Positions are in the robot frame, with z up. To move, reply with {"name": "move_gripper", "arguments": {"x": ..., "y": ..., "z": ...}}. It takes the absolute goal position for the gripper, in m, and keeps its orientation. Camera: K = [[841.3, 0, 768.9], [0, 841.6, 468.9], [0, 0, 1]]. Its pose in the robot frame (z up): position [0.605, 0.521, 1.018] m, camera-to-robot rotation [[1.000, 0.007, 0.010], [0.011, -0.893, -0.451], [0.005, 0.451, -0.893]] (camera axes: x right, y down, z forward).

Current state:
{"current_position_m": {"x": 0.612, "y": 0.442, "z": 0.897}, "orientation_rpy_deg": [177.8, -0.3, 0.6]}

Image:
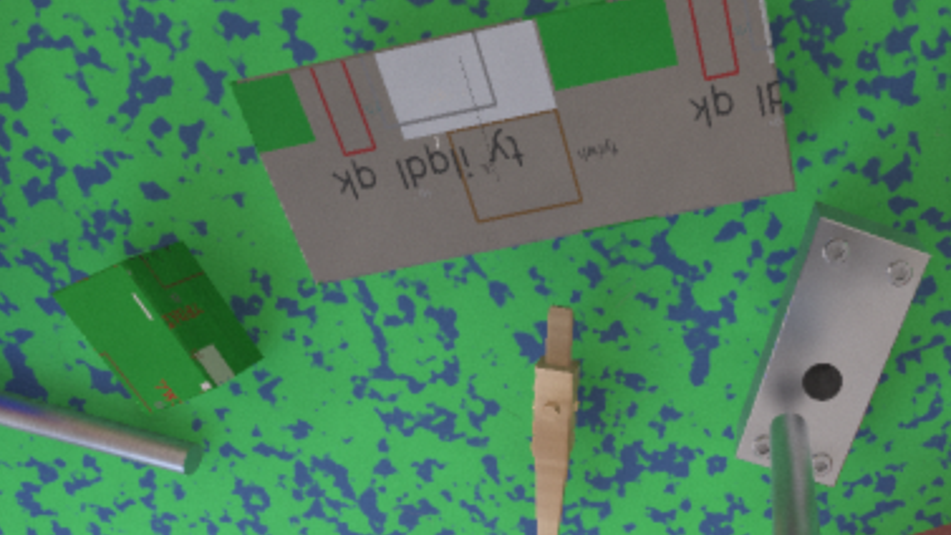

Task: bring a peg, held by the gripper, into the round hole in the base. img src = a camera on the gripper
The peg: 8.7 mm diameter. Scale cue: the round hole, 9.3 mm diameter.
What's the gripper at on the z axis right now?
0.897
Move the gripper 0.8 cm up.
{"name": "move_gripper", "arguments": {"x": 0.612, "y": 0.442, "z": 0.905}}
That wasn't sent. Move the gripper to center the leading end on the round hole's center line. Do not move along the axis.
{"name": "move_gripper", "arguments": {"x": 0.620, "y": 0.449, "z": 0.897}}
